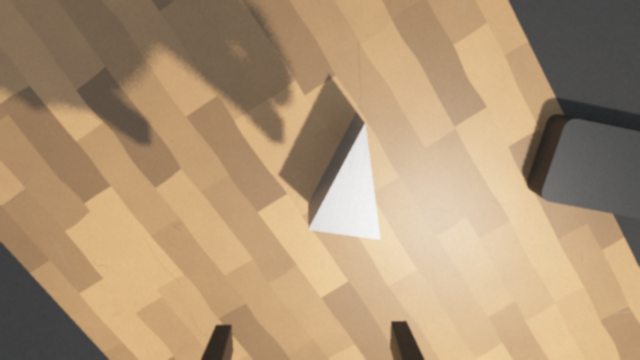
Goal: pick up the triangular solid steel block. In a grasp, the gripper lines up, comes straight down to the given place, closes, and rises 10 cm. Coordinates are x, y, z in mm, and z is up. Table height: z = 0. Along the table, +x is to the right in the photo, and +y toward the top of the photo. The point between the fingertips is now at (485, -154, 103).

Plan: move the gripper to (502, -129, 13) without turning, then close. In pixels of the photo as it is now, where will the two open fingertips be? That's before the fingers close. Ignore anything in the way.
(293, 180) and (395, 178)

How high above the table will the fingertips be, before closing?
13 mm

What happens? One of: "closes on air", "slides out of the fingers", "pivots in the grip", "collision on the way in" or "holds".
holds

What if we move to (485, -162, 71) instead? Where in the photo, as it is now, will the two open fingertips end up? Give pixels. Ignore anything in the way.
(246, 304) and (375, 301)
